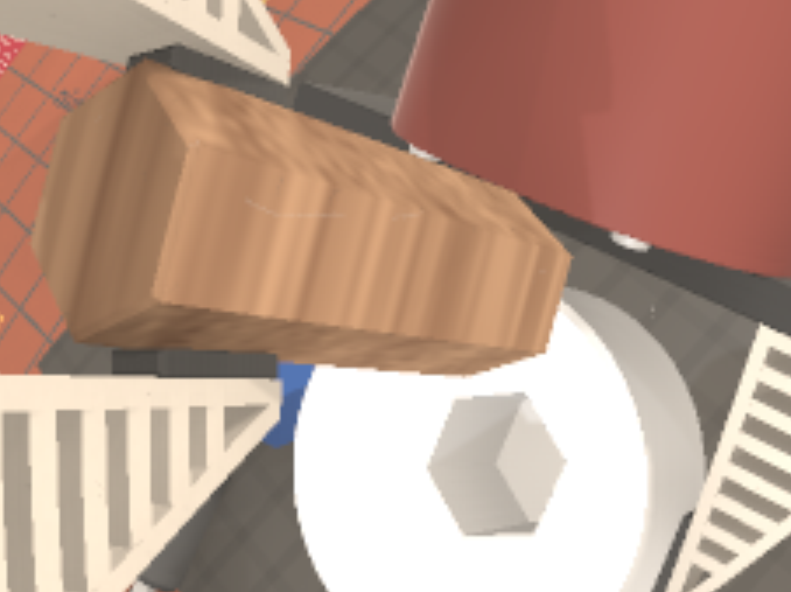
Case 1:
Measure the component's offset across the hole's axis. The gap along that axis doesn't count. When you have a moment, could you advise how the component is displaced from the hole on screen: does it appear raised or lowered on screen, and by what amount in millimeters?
Raised, 23.2 mm
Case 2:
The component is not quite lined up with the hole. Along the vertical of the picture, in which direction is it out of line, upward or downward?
Upward
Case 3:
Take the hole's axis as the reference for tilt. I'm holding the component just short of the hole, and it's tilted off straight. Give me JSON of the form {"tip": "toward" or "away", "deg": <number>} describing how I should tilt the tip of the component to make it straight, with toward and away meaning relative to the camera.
{"tip": "away", "deg": 3}
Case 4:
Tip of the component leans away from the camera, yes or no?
No
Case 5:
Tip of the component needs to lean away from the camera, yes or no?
Yes
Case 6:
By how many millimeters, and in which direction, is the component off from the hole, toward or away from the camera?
11.3 mm toward the camera
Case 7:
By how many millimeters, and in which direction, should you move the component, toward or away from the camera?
11.3 mm away from the camera
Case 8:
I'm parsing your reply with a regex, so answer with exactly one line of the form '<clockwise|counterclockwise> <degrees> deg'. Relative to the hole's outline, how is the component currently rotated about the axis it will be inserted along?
counterclockwise 9 deg
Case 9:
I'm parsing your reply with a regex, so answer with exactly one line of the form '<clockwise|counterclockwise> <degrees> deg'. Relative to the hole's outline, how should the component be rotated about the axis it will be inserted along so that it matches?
clockwise 9 deg
